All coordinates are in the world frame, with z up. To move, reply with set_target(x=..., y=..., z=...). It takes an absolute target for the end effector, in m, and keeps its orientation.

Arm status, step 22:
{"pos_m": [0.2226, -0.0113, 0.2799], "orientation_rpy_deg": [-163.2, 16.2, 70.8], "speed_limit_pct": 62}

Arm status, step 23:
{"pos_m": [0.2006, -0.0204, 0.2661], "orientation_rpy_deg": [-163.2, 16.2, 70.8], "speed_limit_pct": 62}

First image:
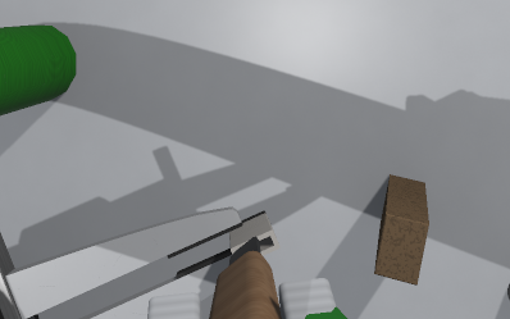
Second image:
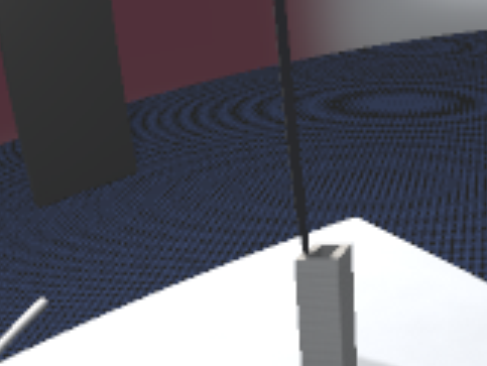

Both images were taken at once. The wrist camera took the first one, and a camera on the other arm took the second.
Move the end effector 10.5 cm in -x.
set_target(x=0.0956, y=-0.0204, z=0.2661)
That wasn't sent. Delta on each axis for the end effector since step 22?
[-0.0220, -0.0091, -0.0138]
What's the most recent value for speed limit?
62%
